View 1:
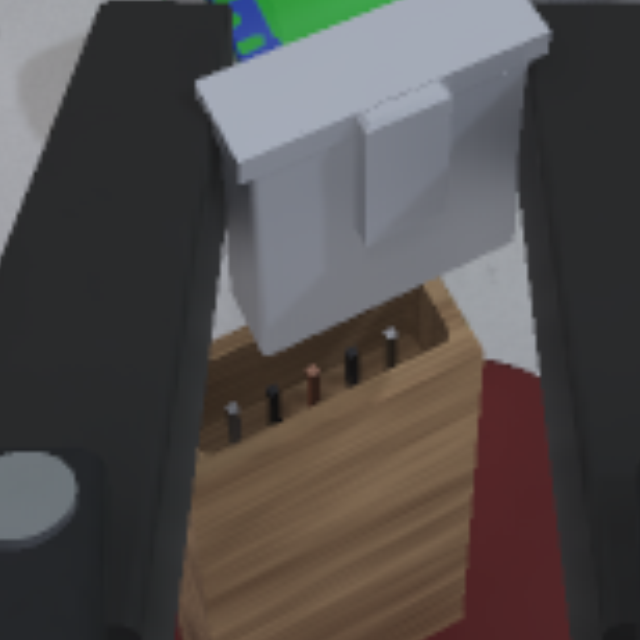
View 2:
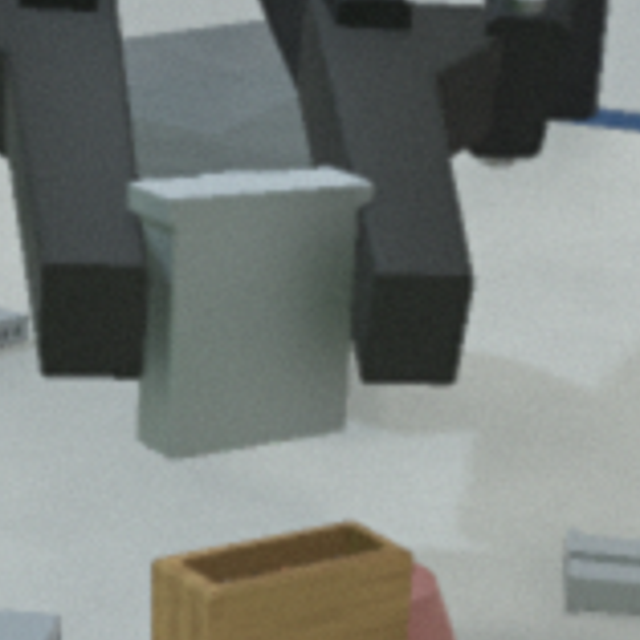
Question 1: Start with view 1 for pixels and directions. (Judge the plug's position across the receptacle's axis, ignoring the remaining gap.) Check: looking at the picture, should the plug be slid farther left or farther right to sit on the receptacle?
Farther left
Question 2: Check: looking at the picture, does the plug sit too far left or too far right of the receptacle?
Too far right
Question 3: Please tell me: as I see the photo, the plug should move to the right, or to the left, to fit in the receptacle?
To the left
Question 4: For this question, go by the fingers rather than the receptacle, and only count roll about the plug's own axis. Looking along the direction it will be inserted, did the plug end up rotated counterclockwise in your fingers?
Yes
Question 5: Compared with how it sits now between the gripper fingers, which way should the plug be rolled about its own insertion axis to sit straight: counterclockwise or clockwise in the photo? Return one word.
clockwise
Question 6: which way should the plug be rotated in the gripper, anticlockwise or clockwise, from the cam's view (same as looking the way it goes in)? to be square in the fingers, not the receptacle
clockwise
